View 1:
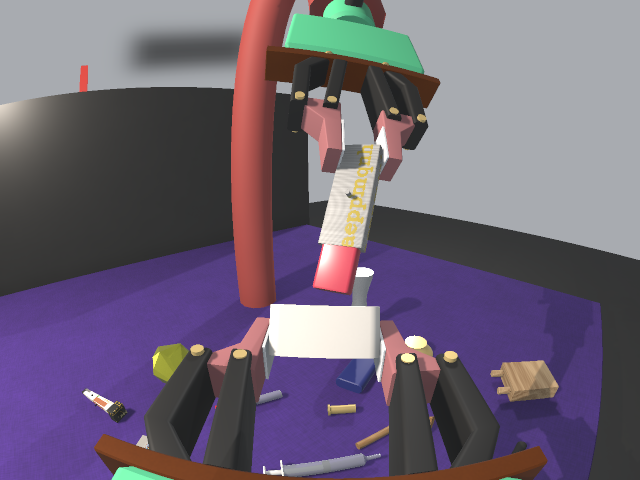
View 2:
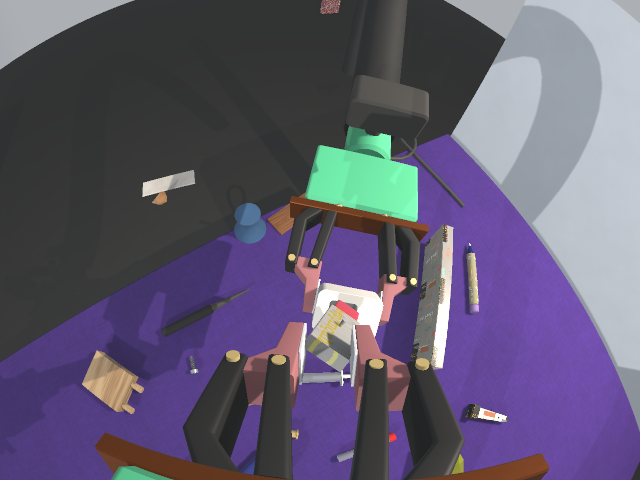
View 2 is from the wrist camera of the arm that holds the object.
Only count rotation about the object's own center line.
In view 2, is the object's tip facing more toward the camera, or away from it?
away
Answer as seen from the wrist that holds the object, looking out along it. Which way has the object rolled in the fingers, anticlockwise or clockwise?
clockwise
